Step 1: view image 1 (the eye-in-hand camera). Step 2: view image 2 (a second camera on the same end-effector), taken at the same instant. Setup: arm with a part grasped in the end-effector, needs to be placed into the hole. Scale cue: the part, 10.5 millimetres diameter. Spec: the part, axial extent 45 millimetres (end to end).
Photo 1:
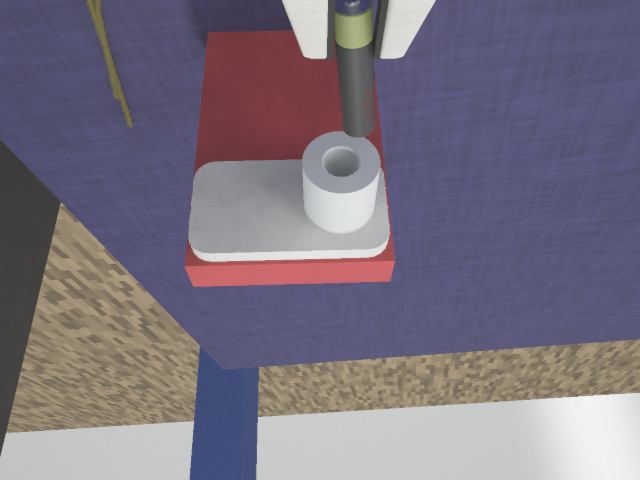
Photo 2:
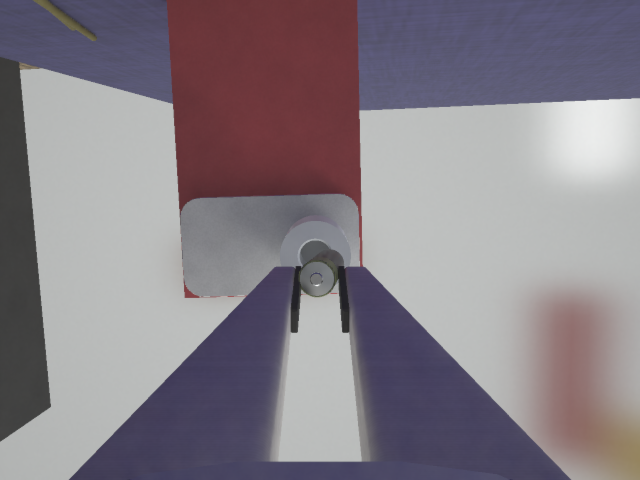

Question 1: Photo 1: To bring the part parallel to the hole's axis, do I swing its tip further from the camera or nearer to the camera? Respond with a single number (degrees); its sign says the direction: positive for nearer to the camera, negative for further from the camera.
-3.7
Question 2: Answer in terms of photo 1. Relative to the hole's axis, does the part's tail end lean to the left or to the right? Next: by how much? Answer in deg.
5.8° left
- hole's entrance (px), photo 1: (341, 161)
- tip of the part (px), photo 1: (358, 126)
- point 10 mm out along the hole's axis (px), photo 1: (342, 142)
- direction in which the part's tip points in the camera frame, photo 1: [0.10, 0.56, 0.82]
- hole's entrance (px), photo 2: (315, 256)
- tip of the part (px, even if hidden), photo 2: (329, 263)
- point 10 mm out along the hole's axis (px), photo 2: (315, 260)
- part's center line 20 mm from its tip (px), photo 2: (324, 269)
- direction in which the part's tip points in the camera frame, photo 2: [0.10, -0.05, 0.99]
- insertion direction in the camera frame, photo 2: [0.00, -0.12, 0.99]
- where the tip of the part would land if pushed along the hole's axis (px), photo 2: (328, 256)
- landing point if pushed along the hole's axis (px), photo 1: (355, 161)
